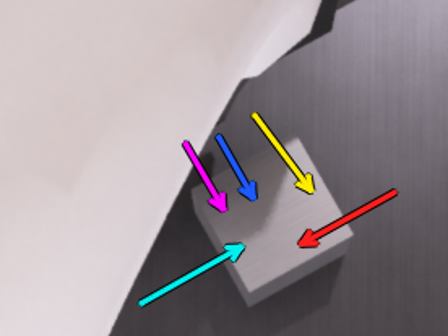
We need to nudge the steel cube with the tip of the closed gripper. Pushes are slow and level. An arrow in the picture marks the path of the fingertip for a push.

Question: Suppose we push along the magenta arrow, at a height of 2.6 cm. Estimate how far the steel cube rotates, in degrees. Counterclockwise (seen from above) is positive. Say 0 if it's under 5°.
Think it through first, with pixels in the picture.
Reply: The push goes from [185, 143] to [223, 208].
In the picture, it goes mostly down.
The center of mass is at [271, 222].
The push's line passes left of the center of mass.
Pushing down, left of the center of mass, turns it counterclockwise.
Answer: 10
